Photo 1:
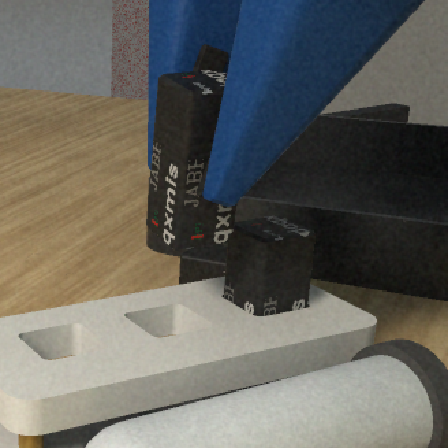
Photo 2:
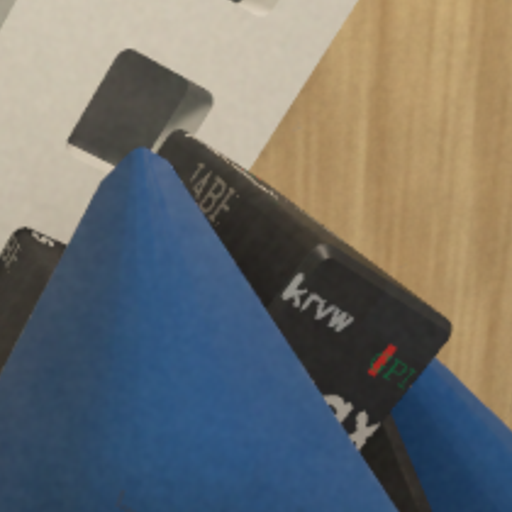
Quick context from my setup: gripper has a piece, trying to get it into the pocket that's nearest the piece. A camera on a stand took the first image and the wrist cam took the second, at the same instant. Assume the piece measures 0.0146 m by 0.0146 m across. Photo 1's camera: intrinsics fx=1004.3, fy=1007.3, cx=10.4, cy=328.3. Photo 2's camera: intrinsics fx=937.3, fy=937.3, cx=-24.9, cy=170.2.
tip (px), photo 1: [188, 235]
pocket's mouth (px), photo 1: [168, 319]
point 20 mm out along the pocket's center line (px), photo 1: [172, 234]
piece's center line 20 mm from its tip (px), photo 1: [197, 147]
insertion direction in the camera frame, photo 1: [0.02, 0.92, 0.40]
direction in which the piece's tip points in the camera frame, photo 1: [-0.01, 0.87, 0.49]
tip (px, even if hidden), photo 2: [186, 210]
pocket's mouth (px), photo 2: [140, 123]
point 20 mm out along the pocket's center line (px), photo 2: [208, 179]
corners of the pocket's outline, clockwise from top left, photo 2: [123, 43], [219, 96], [156, 197], [60, 150]
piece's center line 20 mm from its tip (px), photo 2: [260, 285]
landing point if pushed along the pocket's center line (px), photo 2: [125, 152]
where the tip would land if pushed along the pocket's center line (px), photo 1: [183, 316]
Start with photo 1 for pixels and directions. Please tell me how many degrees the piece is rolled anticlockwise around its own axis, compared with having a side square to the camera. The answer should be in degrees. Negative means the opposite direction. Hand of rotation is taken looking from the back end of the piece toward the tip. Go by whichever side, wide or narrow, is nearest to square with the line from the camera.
30
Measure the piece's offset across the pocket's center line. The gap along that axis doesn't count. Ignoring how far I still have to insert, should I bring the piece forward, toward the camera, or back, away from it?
I should bring it forward.
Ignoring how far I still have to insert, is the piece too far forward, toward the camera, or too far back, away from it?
It's too far back.
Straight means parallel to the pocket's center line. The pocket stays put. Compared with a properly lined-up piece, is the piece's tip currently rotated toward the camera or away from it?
The tip is rotated 5° away from the camera.
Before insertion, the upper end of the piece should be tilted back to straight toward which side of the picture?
Left
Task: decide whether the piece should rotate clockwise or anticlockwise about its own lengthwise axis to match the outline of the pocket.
anticlockwise
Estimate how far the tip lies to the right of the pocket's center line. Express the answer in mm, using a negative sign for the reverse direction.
3
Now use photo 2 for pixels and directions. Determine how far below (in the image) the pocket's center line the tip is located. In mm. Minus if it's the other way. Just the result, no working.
4
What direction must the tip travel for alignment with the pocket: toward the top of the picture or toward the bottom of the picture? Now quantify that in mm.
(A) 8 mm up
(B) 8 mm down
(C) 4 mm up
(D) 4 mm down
C
